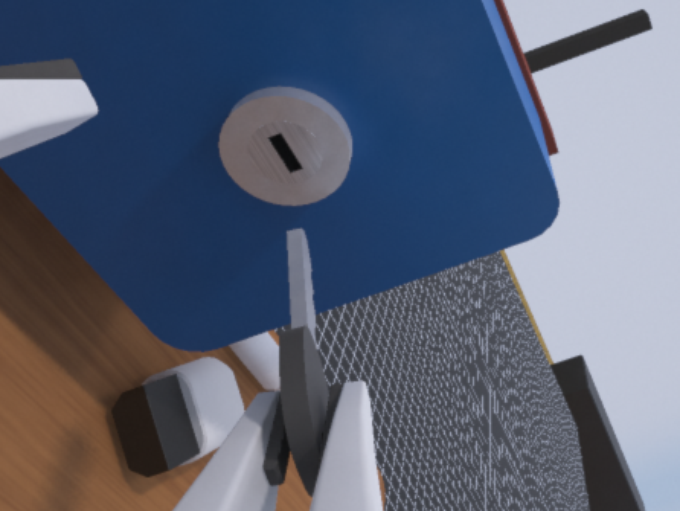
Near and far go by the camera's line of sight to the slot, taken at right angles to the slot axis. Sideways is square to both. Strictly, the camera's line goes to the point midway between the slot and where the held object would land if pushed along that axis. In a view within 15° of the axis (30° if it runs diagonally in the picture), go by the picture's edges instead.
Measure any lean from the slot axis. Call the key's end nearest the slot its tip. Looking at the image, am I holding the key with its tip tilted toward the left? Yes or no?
Yes
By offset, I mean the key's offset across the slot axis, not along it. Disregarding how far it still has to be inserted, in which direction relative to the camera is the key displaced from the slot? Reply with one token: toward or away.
away
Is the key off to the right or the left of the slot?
It's off to the right.
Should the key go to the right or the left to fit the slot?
It should go to the left.
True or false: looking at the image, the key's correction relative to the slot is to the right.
False
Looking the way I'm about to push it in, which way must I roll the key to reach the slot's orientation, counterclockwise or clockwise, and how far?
Counterclockwise, 16°.
